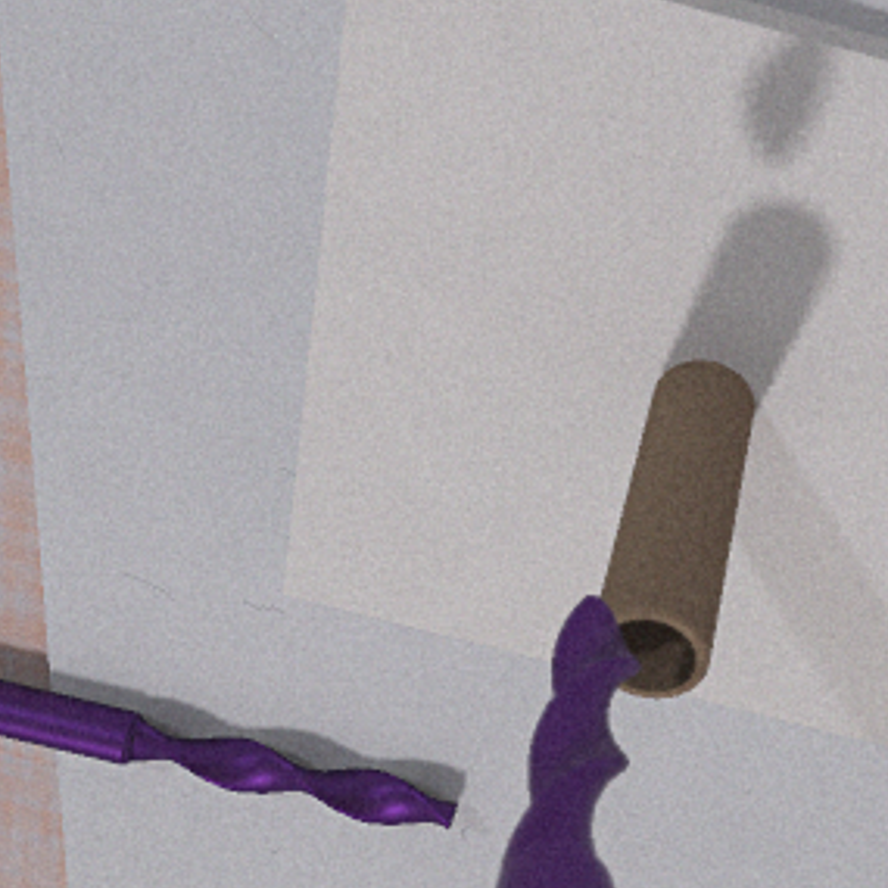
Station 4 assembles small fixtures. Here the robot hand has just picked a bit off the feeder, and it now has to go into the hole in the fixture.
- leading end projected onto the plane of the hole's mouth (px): (614, 582)
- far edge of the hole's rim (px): (640, 690)
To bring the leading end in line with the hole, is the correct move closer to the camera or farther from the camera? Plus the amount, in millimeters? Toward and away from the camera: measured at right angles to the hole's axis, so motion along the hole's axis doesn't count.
farther, 8.6 mm
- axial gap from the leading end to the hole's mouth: 7.5 mm
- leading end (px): (601, 632)
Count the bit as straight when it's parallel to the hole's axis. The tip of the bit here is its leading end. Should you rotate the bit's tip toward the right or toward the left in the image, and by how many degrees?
Toward the right, 2°
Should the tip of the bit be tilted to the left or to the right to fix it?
The tip should be tilted to the right.
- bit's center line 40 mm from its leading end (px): (566, 830)
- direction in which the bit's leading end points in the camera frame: [0.00, -0.30, 0.95]
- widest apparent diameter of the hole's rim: 97 px
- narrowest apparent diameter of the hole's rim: 71 px
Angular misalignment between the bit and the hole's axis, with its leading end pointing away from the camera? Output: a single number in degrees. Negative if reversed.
21
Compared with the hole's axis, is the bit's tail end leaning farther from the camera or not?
no
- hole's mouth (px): (648, 656)
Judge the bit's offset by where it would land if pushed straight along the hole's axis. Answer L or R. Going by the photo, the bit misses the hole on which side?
L
